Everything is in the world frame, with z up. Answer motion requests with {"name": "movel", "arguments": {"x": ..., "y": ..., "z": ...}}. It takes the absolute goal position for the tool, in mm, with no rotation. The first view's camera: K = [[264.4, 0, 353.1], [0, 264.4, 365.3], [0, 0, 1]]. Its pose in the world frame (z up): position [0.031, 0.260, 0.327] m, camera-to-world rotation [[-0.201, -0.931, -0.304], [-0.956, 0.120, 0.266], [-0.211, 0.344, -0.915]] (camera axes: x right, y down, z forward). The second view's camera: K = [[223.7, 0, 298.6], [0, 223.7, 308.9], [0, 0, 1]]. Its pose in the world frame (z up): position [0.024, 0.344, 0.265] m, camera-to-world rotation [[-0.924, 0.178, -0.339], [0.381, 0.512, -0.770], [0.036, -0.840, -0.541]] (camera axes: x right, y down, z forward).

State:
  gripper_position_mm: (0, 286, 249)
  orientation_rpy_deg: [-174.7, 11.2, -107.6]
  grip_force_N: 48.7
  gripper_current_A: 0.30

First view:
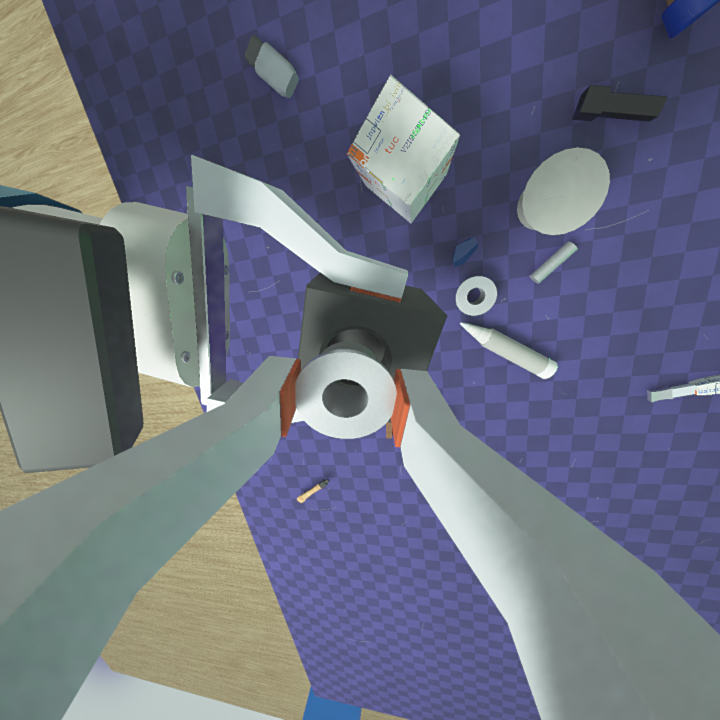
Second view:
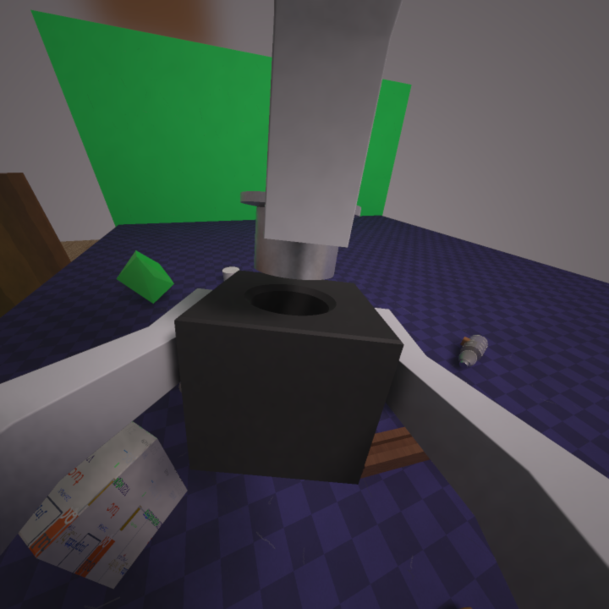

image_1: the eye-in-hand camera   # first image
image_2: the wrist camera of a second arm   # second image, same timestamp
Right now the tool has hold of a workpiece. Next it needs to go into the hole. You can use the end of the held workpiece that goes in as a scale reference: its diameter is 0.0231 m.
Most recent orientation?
[-174.7, 11.2, -107.6]

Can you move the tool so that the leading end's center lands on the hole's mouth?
{"name": "movel", "arguments": {"x": 1, "y": 285, "z": 239}}
